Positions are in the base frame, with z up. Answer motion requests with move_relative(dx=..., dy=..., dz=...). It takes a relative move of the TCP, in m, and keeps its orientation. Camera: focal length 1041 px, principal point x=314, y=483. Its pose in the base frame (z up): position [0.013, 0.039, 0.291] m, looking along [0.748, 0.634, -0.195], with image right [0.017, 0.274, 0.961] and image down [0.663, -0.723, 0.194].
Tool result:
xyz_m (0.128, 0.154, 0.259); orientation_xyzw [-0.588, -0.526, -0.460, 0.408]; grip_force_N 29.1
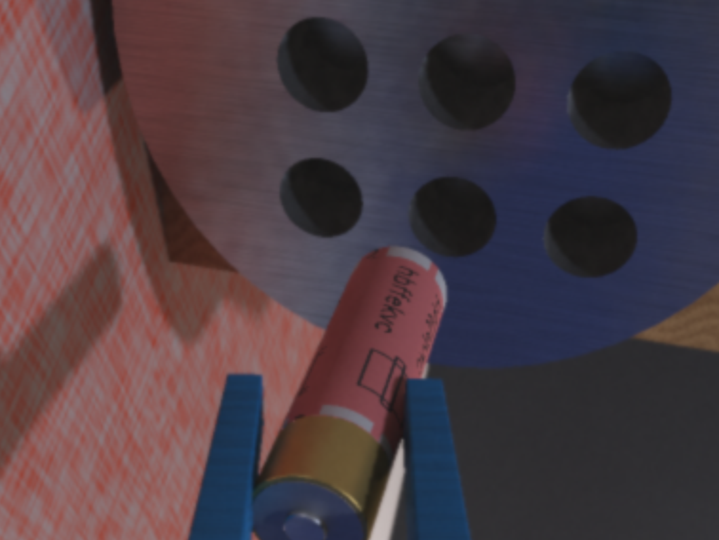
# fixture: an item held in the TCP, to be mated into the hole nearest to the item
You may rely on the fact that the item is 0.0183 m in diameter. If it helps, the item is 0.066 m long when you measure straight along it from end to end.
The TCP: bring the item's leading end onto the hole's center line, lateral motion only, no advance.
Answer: move_relative(dx=0.003, dy=0.000, dz=0.004)

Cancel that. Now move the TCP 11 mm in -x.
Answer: move_relative(dx=-0.011, dy=0.000, dz=0.000)
